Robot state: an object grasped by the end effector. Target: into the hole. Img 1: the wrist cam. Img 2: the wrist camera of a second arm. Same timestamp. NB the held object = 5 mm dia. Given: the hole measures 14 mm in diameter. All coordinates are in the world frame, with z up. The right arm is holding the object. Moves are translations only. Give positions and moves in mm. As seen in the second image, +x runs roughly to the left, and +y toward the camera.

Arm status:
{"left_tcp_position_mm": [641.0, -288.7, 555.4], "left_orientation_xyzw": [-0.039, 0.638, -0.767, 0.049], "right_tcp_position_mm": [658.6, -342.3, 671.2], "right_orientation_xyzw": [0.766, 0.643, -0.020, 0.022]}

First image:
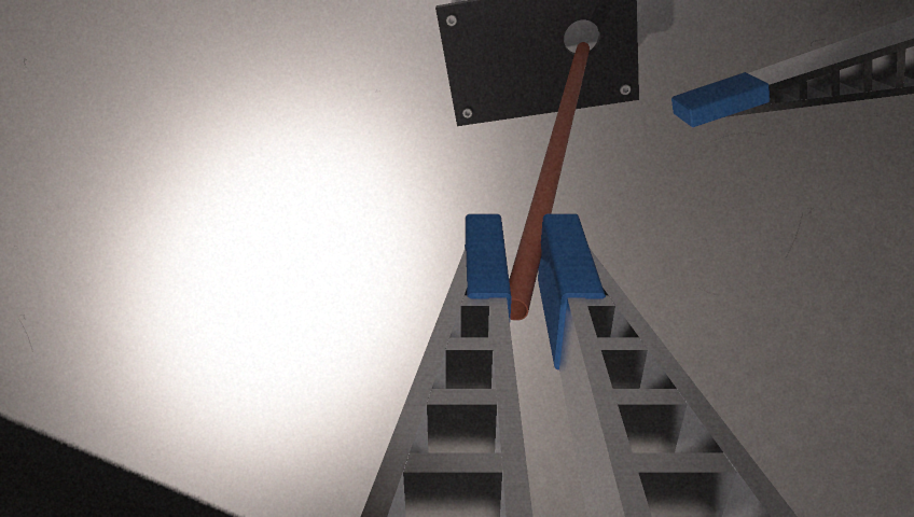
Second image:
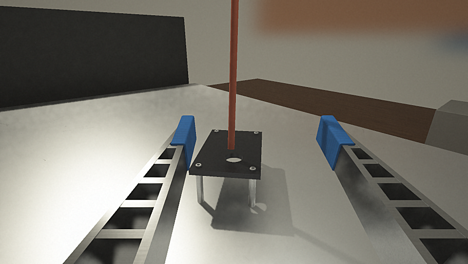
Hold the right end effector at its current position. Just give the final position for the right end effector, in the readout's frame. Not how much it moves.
[658.6, -342.3, 671.2]
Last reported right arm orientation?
[0.766, 0.643, -0.020, 0.022]
